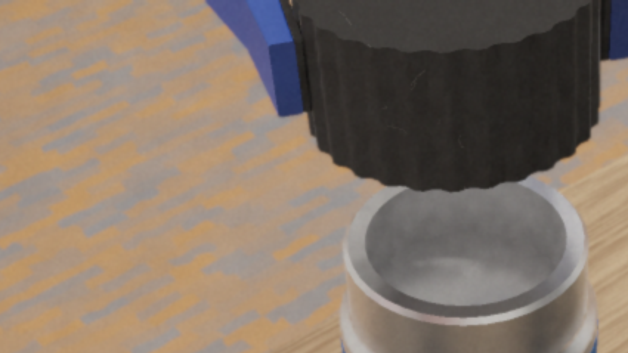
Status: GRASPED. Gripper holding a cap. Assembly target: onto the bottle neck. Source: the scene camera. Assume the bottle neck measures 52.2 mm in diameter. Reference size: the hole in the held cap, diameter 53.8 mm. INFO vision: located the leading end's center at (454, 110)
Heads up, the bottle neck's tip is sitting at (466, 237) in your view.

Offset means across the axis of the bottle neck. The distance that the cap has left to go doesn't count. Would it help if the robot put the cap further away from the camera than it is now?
No
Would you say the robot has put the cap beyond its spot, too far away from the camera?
Yes
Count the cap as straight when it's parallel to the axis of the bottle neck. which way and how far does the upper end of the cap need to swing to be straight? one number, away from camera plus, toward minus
-4°
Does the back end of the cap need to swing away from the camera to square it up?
No
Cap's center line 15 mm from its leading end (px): (450, 43)
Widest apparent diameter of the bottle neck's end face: 236 px
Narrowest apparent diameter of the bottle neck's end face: 152 px
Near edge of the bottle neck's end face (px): (469, 317)
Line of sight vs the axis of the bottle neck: 50°
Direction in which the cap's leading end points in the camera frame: [0.02, 0.75, 0.67]
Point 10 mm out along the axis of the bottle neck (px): (464, 200)
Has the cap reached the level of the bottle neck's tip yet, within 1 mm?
No
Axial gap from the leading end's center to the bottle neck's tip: 28.0 mm
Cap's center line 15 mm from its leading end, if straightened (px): (451, 46)
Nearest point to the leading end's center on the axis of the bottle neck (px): (461, 128)
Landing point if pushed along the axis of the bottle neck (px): (459, 219)
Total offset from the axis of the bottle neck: 6.3 mm
